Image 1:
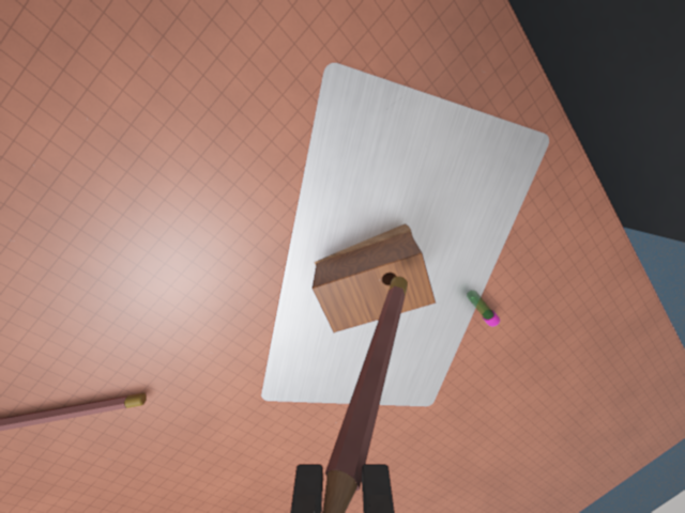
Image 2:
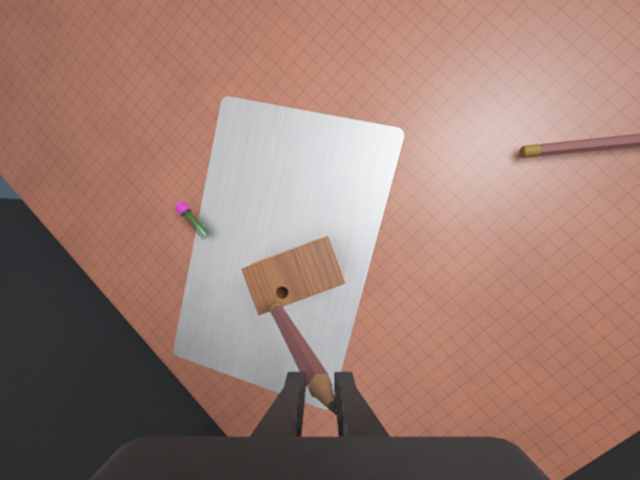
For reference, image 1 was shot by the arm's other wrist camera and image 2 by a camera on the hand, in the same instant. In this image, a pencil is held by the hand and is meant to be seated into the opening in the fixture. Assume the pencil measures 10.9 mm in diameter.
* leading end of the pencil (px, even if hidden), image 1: (399, 282)
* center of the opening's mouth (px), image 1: (389, 279)
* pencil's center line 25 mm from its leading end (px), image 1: (394, 302)
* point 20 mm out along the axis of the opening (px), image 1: (393, 293)
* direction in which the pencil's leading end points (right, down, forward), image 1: [0.31, -0.39, 0.87]
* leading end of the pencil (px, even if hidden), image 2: (274, 306)
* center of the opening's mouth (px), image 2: (282, 292)
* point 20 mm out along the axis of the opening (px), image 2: (278, 297)
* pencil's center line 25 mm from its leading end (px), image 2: (279, 314)
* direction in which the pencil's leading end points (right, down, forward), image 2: [-0.31, -0.02, 0.95]
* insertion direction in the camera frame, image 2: [0.00, 0.00, 1.00]
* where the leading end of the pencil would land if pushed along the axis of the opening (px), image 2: (278, 301)
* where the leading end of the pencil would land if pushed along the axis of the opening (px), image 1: (395, 269)
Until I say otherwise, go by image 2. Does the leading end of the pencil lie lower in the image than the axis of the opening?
yes
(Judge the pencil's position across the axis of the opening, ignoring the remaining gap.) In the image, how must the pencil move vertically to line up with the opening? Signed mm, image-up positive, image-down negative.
+8.0 mm
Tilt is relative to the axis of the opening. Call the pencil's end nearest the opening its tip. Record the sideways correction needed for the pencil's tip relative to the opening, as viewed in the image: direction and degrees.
Right, 18°
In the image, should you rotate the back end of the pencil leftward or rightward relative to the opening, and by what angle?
Leftward, 18°
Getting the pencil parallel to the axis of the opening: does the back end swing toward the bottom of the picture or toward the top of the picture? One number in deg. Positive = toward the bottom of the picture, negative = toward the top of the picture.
-1
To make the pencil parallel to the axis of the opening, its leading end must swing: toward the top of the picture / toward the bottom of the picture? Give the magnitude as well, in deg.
1 degree down
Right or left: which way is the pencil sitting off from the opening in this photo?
left
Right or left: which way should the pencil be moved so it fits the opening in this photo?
right
